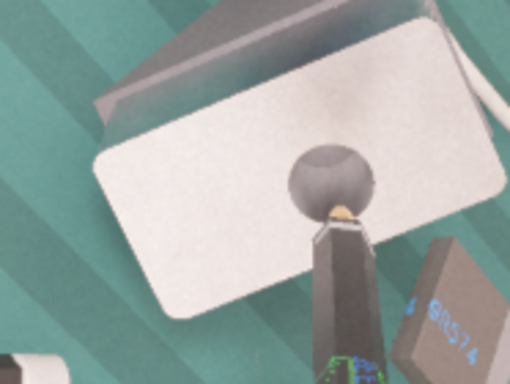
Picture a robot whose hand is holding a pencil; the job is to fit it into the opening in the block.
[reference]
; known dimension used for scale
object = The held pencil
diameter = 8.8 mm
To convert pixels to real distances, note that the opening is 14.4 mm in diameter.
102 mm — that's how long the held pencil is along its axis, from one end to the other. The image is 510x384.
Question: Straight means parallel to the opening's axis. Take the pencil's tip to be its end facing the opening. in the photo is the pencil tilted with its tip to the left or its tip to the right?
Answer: right
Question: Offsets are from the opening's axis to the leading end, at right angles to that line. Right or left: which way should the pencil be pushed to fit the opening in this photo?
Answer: It should be pushed to the left.
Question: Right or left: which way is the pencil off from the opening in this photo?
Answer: It's off to the right.
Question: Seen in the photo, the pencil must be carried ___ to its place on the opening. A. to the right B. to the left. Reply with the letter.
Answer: B
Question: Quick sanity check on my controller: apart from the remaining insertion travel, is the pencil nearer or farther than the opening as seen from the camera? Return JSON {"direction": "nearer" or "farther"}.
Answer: {"direction": "nearer"}
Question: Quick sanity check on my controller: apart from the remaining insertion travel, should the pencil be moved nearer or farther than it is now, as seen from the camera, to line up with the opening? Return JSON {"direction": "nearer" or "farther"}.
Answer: {"direction": "farther"}
